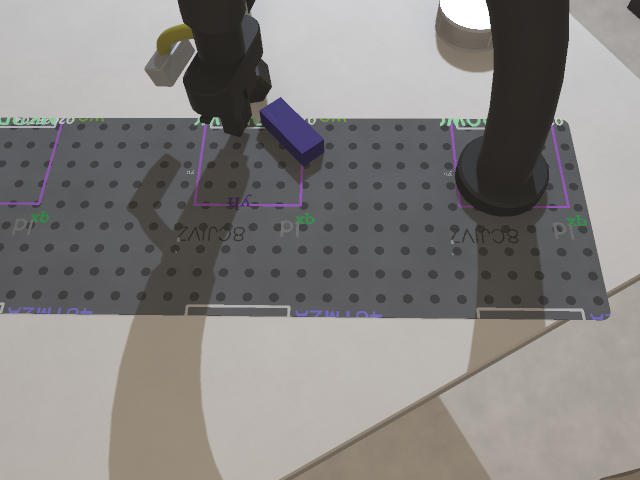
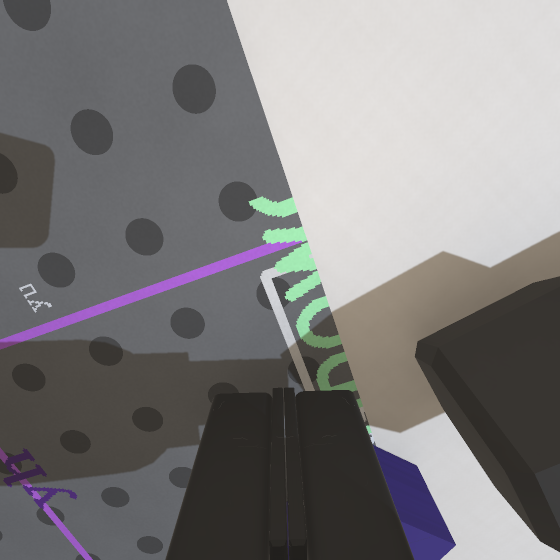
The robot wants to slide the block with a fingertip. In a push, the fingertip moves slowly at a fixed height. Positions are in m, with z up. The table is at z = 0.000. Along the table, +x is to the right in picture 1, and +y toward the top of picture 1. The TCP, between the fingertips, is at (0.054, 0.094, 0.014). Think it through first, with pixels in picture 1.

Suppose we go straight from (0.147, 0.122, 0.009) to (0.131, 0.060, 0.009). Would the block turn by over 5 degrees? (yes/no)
Center of mass: (291, 131)
Path: (326, 105) to (310, 152)
Looking along the push, its line passes 0.026 m left of the center of mass.
Pushing on the left turns it clockwise.
Answer: yes
